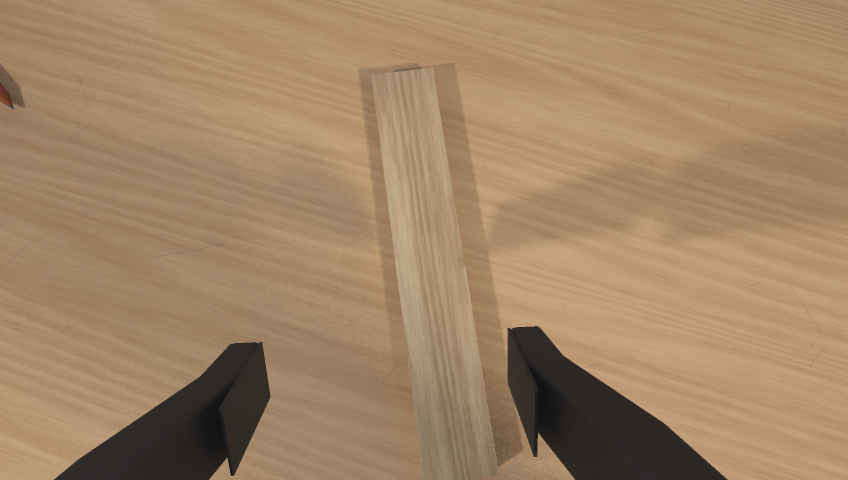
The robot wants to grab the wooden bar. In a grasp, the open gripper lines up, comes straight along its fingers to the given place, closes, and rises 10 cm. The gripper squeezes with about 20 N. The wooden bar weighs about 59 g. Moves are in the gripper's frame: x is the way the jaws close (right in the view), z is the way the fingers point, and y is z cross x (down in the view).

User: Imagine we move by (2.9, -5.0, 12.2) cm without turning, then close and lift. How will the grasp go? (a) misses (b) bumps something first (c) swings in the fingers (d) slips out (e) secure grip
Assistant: e

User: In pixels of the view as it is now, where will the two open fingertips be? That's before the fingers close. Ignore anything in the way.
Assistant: (372, 162) and (515, 155)

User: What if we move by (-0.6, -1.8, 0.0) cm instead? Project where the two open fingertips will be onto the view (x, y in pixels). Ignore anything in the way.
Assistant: (238, 320) and (487, 306)

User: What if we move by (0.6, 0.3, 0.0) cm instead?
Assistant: (286, 377) and (525, 363)

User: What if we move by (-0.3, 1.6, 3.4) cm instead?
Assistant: (288, 360) and (482, 349)

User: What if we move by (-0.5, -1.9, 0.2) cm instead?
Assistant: (243, 314) and (489, 300)
